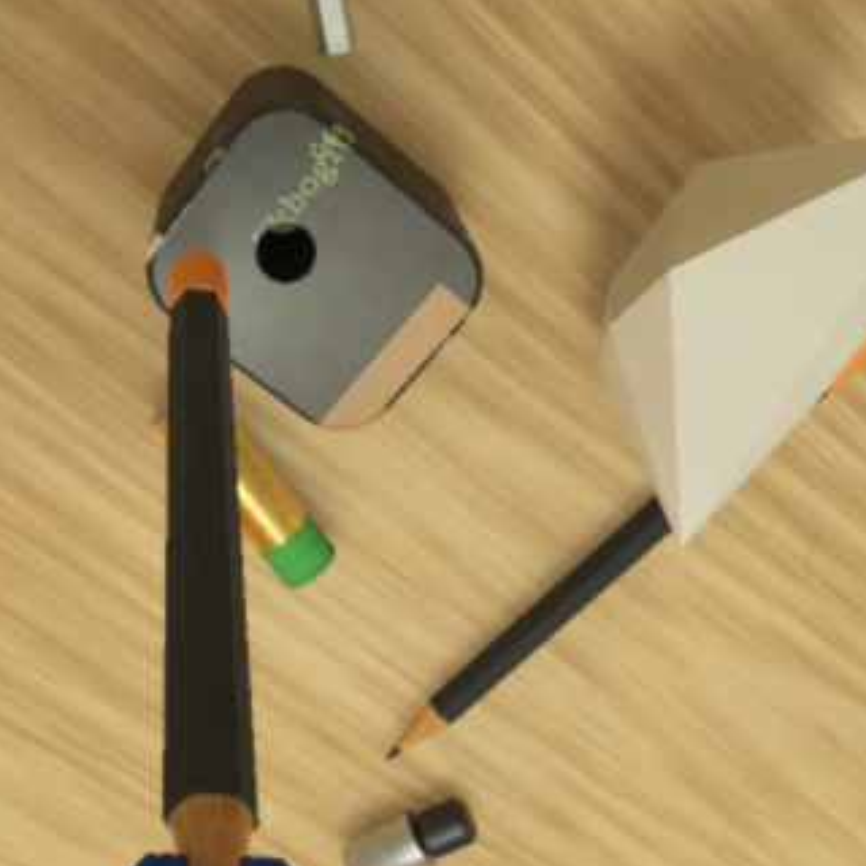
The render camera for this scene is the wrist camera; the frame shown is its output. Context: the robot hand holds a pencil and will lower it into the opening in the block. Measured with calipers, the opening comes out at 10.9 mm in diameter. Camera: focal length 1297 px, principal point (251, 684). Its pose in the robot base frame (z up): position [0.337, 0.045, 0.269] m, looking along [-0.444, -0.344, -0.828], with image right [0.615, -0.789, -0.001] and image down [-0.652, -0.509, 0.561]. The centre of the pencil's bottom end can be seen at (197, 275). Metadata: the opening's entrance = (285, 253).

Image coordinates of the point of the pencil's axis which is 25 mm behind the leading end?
(199, 343)
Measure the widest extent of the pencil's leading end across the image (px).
45
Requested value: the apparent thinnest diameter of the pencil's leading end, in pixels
43
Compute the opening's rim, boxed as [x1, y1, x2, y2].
[255, 221, 316, 283]
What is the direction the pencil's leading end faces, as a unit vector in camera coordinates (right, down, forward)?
[-0.04, -0.67, 0.74]
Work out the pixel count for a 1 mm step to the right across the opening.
5.6
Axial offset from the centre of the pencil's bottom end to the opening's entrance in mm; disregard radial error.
7.6 mm
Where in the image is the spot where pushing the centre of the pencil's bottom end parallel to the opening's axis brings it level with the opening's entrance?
(199, 262)
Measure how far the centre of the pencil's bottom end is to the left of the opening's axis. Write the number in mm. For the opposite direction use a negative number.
15.3
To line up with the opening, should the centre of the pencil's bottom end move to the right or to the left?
right
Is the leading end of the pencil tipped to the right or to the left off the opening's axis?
left
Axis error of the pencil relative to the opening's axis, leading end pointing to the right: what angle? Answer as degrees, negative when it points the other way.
-3
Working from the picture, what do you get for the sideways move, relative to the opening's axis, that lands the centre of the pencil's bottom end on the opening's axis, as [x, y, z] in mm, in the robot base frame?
[10.8, -11.1, 0.0]
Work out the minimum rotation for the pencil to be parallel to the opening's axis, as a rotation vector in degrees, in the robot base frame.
[-7, 5, 0]
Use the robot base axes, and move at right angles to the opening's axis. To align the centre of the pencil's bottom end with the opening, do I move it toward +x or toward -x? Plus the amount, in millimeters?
10.8 mm +x
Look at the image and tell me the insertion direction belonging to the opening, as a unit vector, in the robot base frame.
[0.00, 0.00, -1.00]
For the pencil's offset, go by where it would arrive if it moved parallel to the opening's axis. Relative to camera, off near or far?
Far
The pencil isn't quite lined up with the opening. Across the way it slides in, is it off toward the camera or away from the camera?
away
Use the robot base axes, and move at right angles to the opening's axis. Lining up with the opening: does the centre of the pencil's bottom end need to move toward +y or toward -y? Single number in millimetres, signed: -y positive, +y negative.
11.1
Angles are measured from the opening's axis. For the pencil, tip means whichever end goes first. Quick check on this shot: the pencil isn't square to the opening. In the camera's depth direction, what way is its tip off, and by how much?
Toward the camera, 8°
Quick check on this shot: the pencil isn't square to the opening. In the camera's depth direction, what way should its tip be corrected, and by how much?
Away from the camera, 8°
